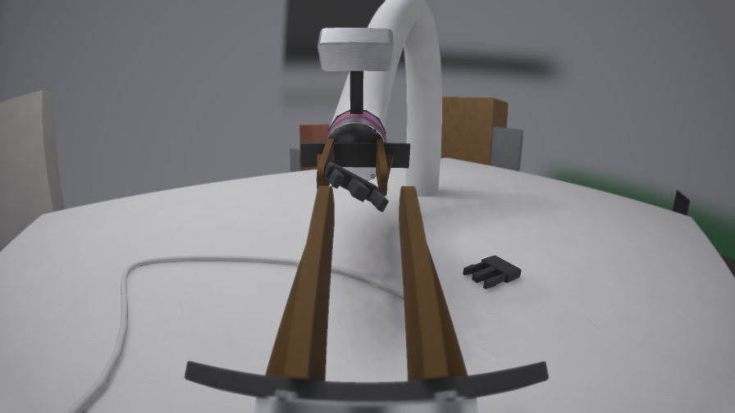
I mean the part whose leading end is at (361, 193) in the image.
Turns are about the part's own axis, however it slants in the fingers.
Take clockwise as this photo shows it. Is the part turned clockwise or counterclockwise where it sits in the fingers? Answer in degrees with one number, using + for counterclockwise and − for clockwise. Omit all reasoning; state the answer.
-29
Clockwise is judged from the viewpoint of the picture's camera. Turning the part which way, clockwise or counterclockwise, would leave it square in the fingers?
Counterclockwise
